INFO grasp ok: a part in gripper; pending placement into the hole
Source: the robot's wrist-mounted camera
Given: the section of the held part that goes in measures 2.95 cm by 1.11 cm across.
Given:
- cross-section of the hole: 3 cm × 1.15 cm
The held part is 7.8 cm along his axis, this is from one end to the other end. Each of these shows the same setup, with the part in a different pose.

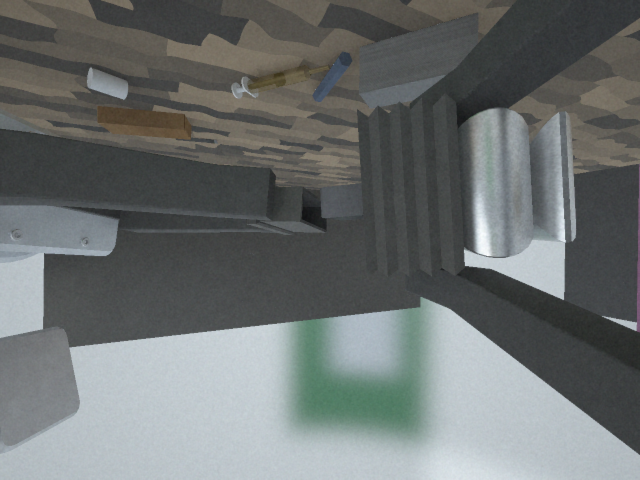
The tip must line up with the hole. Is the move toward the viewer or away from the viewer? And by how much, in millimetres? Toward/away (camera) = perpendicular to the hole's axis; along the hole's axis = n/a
6.7 mm away

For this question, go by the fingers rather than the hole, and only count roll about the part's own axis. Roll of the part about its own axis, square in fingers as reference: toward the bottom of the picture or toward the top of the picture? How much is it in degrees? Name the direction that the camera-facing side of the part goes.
1.8 degrees down

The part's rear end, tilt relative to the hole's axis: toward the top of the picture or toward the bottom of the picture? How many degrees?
4.8 degrees up

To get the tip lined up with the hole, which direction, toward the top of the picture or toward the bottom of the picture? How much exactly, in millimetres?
2.6 mm down
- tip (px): (329, 206)
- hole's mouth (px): (316, 212)

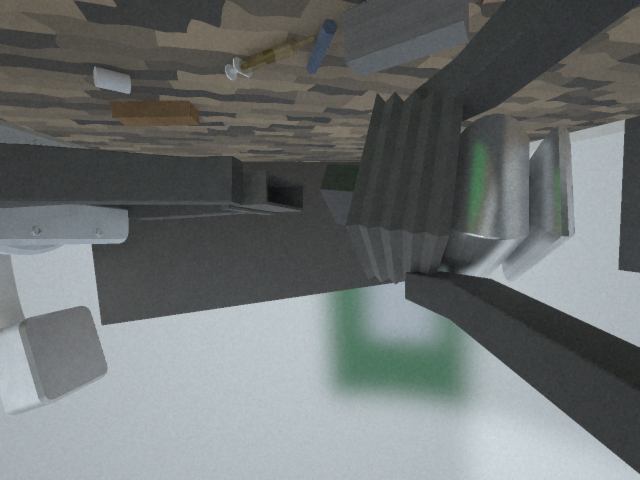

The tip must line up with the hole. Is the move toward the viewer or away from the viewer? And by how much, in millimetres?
4.3 mm away

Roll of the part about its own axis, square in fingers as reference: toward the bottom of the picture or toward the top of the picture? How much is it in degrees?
22.8 degrees up

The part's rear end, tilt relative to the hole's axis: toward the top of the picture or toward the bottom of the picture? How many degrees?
7.5 degrees down

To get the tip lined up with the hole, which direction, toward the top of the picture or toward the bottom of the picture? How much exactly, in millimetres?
2.8 mm up
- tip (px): (331, 196)
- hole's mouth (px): (287, 192)

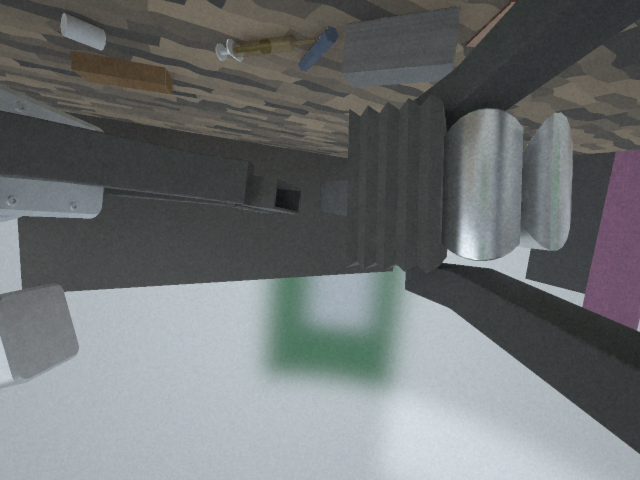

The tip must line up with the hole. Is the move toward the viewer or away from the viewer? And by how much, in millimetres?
14.3 mm away

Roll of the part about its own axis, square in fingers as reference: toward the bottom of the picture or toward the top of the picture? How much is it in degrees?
0.0 degrees

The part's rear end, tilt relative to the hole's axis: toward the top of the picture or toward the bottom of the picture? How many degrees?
7.5 degrees up

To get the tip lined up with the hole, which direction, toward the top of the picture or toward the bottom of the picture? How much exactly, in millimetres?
0.8 mm down
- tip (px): (334, 201)
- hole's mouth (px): (289, 198)

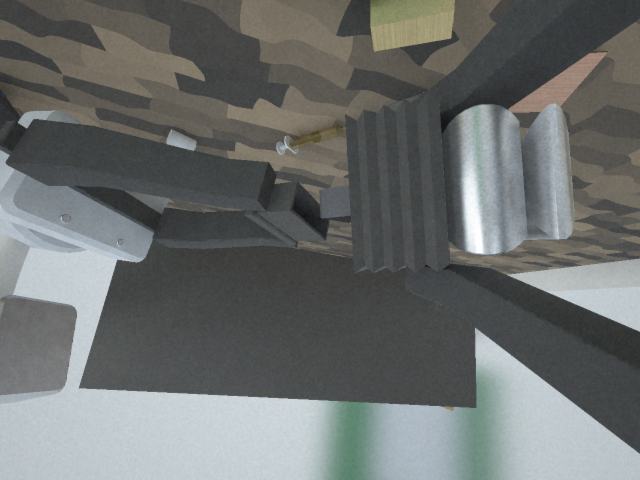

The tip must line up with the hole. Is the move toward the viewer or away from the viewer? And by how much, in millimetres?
3.2 mm away

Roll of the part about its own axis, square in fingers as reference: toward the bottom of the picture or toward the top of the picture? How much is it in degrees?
0.3 degrees up

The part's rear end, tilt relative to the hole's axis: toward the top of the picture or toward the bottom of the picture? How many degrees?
2.3 degrees up

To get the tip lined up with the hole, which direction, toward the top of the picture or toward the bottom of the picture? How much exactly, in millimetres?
1.7 mm down
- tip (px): (333, 208)
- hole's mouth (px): (312, 213)

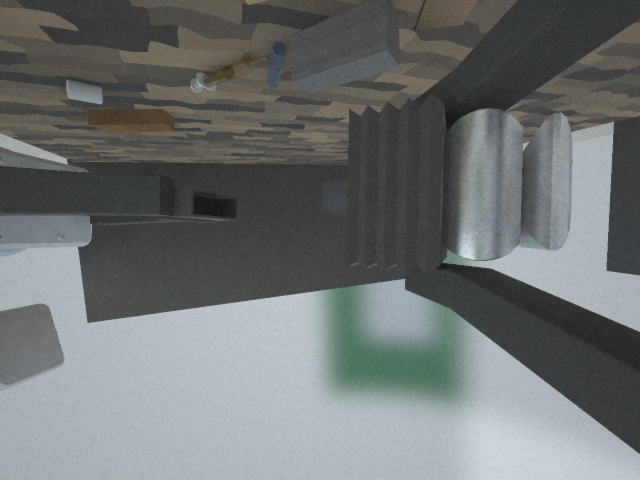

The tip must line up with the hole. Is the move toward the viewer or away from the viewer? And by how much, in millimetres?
0.0 mm

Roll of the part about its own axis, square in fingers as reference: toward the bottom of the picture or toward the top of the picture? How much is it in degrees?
0.0 degrees

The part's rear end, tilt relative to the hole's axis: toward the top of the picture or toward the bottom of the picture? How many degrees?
0.0 degrees

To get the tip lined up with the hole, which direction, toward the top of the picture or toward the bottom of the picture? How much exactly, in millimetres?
0.0 mm
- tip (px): (334, 201)
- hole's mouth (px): (216, 205)

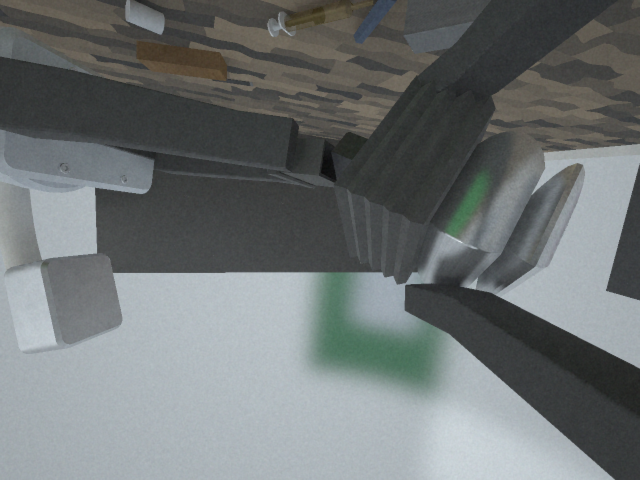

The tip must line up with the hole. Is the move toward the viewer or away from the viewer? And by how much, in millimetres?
2.7 mm away

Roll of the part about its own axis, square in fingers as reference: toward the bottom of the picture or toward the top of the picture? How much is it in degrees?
28.2 degrees up

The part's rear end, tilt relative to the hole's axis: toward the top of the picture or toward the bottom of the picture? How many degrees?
17.0 degrees down

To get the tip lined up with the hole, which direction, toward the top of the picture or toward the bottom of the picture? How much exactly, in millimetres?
0.6 mm down
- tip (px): (342, 166)
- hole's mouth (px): (337, 166)

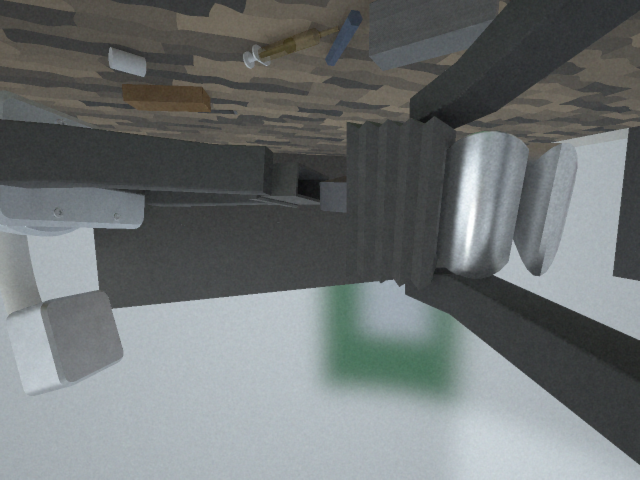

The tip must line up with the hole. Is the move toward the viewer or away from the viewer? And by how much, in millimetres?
5.1 mm away

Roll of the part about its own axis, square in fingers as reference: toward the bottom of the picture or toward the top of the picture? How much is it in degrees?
16.6 degrees down

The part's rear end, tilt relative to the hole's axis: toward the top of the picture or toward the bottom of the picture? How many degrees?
2.8 degrees down

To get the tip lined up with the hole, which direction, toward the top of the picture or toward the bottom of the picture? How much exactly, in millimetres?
2.3 mm up
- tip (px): (334, 190)
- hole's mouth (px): (314, 185)

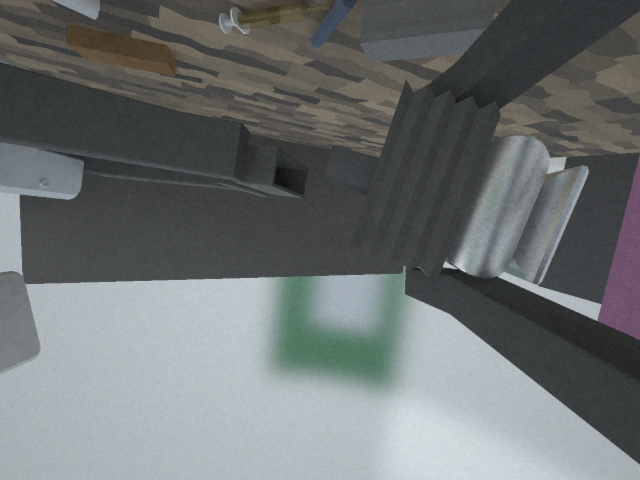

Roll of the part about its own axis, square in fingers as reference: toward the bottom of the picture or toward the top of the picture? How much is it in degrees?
4.1 degrees down

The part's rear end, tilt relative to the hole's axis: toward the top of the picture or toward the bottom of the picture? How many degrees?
10.6 degrees down

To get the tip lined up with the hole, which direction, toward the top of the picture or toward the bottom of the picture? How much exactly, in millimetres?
5.0 mm down
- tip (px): (333, 167)
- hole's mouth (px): (292, 176)
